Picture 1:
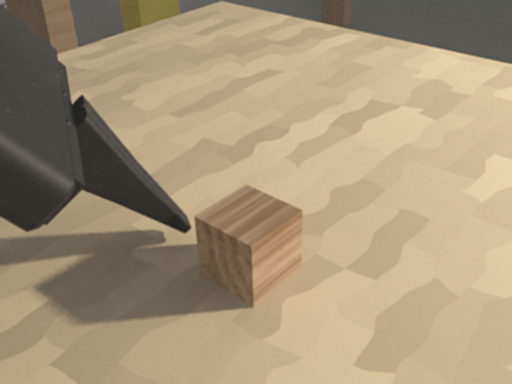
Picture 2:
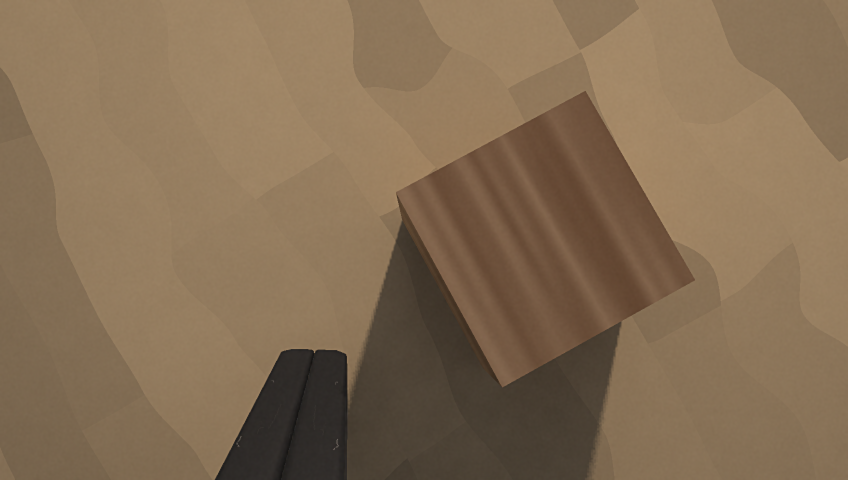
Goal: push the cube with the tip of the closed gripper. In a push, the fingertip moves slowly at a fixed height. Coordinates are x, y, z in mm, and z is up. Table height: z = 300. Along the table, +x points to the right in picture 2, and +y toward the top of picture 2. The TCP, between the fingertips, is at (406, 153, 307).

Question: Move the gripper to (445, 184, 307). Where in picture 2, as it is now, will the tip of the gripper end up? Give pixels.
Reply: (500, 209)

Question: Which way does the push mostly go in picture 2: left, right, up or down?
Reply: right

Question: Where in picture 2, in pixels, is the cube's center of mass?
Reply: (527, 245)

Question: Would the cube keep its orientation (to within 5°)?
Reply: No.
